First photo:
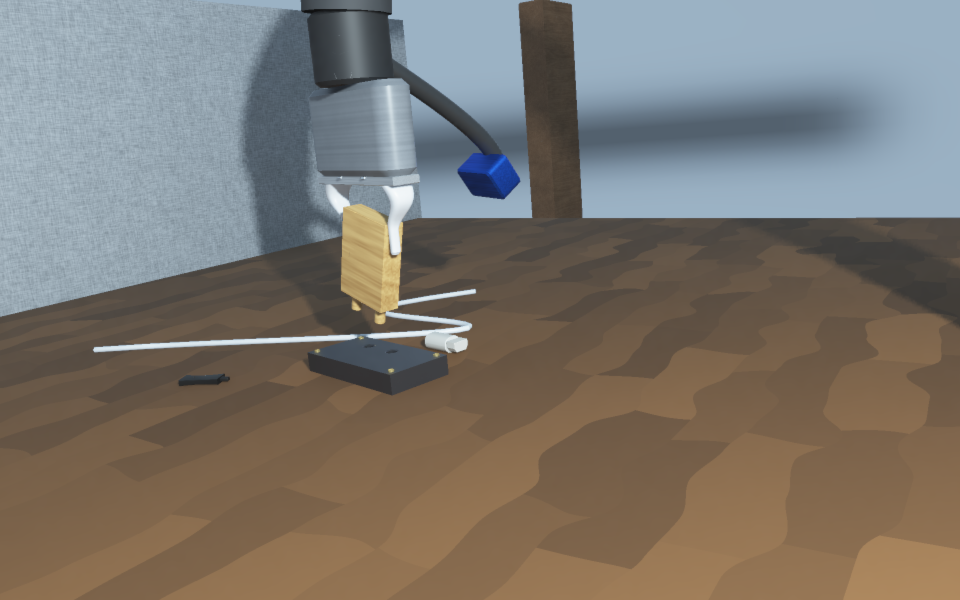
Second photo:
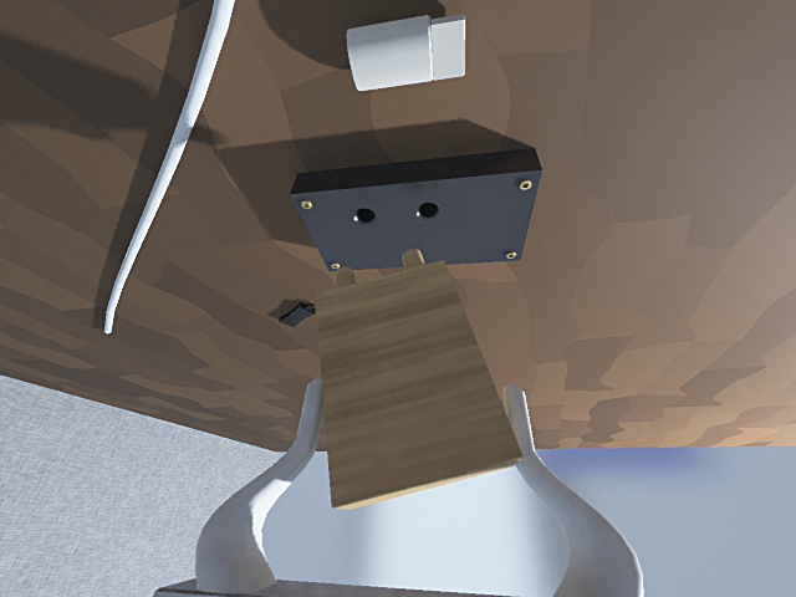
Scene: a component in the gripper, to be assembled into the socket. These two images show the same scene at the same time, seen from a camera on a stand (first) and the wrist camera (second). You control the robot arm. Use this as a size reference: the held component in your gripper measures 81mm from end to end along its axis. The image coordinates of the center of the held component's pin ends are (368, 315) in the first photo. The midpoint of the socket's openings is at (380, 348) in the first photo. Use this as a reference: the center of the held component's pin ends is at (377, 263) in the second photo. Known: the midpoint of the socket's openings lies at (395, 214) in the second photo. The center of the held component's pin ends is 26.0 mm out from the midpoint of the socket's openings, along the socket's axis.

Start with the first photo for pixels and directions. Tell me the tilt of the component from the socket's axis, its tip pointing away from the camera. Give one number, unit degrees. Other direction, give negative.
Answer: 12
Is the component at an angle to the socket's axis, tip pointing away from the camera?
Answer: Yes
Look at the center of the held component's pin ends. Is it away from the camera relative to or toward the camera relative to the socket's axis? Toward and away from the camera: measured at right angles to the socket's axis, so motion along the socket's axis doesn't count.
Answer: Away
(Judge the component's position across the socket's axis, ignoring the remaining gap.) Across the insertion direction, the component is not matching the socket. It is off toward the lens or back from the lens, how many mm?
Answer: Back from the lens, 3.9 mm.
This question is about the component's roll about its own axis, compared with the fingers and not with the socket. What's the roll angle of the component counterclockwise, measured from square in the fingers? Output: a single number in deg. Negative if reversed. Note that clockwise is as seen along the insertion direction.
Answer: 7
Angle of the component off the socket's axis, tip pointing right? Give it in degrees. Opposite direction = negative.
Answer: -8
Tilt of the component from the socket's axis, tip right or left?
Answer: Left
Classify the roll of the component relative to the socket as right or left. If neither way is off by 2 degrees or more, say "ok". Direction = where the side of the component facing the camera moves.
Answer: ok
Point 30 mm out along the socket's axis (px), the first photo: (375, 310)
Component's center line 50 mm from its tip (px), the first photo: (370, 254)
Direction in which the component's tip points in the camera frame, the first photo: [-0.10, 0.91, 0.40]
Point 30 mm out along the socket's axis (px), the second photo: (392, 266)
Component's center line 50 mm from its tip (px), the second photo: (404, 377)
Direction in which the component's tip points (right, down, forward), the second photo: [-0.21, -0.79, 0.58]
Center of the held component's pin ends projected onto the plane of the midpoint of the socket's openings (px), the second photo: (382, 220)
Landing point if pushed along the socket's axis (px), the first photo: (371, 348)
